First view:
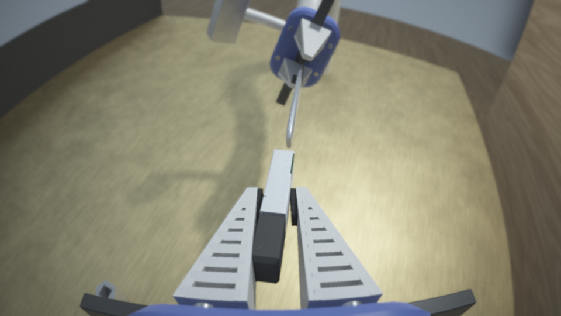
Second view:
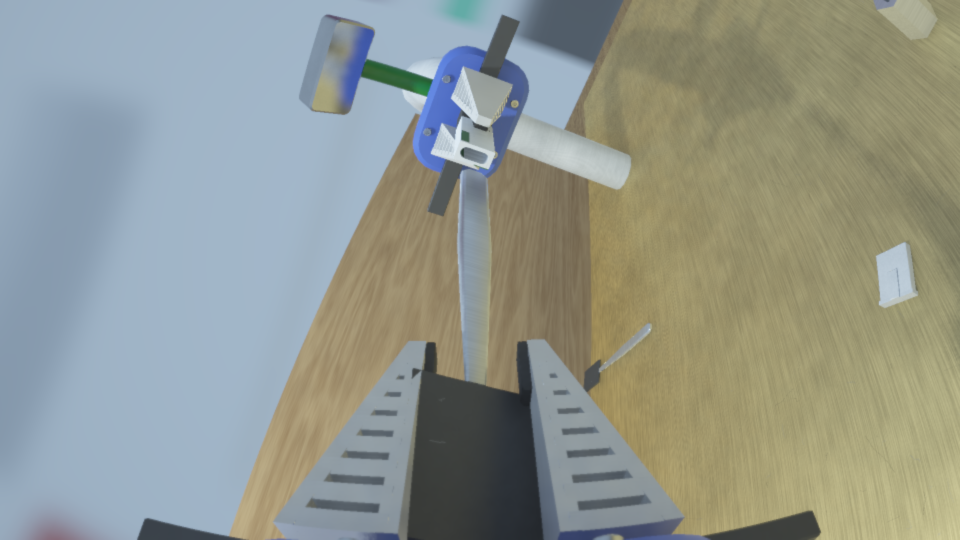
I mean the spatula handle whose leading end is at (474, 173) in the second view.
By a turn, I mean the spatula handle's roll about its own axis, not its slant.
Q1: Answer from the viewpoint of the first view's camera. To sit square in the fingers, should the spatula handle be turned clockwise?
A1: yes
